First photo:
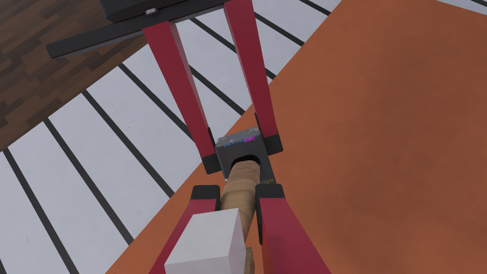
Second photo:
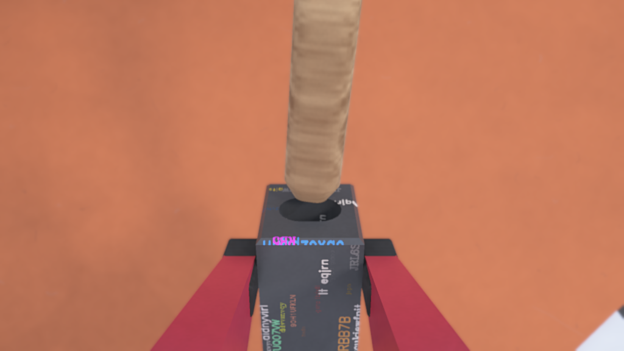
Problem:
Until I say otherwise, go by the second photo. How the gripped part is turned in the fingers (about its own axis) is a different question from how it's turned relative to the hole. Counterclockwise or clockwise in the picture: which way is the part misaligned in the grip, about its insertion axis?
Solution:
counterclockwise
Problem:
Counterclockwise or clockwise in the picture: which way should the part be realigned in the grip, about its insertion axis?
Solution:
clockwise
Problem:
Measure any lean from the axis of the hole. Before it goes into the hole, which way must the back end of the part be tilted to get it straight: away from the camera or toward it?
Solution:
The back end must be tilted 2° away from the camera.
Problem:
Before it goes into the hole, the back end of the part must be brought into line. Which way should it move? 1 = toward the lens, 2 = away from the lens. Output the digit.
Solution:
2
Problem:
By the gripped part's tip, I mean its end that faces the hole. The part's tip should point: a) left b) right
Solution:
b
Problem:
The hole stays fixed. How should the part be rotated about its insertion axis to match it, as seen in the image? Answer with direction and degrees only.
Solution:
counterclockwise 8 degrees
